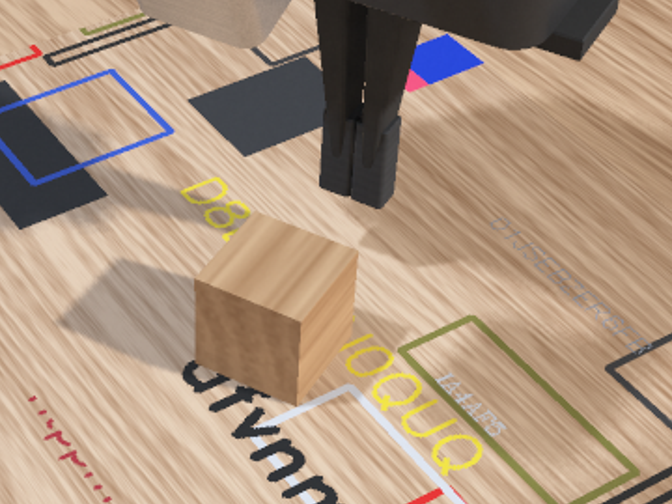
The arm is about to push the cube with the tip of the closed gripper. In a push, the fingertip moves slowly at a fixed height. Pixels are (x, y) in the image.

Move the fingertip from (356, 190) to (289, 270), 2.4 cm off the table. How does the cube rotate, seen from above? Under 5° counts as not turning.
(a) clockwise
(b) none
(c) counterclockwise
b
